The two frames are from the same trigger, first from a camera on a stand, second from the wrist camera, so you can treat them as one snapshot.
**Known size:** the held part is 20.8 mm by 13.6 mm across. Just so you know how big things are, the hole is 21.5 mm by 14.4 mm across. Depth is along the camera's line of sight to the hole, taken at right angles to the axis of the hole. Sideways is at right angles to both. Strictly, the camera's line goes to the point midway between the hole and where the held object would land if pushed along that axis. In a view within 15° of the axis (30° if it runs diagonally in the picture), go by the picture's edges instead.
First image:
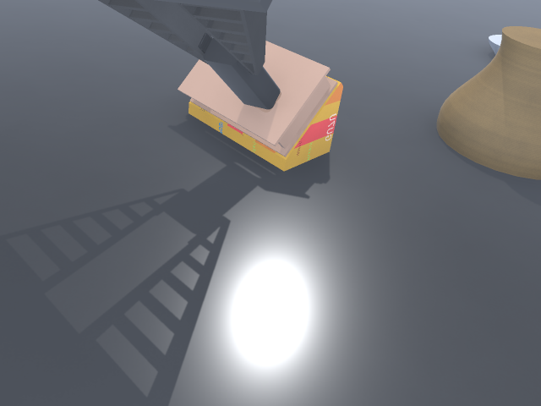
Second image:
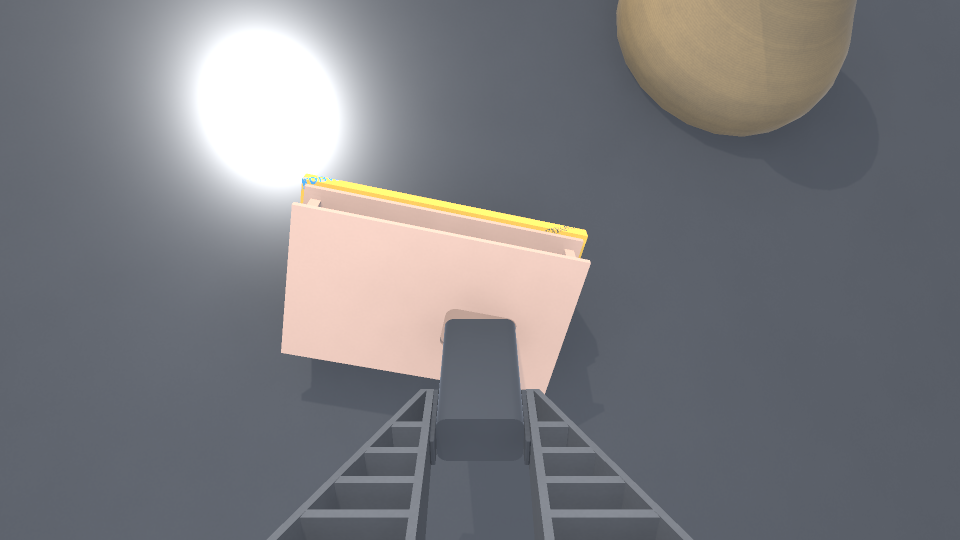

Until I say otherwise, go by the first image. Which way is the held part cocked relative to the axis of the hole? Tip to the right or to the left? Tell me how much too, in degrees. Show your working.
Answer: Tip at (261, 96)
30 mm back along its center line: (235, 64)
If it were straight, that would be at (235, 64)
The difference has a component of 0.0 px to the right
At about 2.03 px/mm, that's 0.0 / 2.03 = 0.0 mm
Its tail end leans asin(0.0 / 30) = 0° that way
Final answer: 0 deg
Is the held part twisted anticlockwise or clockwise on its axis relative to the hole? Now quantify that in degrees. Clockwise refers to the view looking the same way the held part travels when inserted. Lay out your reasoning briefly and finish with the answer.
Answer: Across its tip, its midline runs from (256, 106) to (266, 85)
Matched to the hole, that would run from (254, 106) to (268, 86)
So it's rolled about 12° anticlockwise
Final answer: 12 deg anticlockwise
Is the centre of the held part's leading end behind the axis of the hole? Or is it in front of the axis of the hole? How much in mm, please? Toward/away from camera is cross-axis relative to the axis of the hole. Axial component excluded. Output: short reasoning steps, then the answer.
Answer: The first image: tip at (261, 96), hole at (261, 96)
The second image: tip at (480, 337), hole at (477, 333)
Let g be the gap along the axis, d the offset away from the first image's camera, and s the offset to the right in the first image
s ≈ -0.2 mm
In the first image it looks 0.3 mm out along the axis: 0.66 g + 0.75 d = 0.3
In the second image it looks 1.4 mm out along the axis: 0.58 g - 0.41 d - 0.71 s = 1.4
Solving: g = 1.5 mm, d = -0.9 mm
Final answer: 0.9 mm in front
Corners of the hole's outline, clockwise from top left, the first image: (255, 79), (283, 92), (268, 114), (241, 99)
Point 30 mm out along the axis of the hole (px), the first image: (236, 65)
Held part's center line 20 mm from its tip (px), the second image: (480, 381)
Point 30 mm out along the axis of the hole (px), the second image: (477, 401)
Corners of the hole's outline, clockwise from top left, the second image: (447, 307), (518, 320), (507, 358), (438, 346)
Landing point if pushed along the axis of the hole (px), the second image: (480, 335)
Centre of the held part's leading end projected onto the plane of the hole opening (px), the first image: (262, 97)
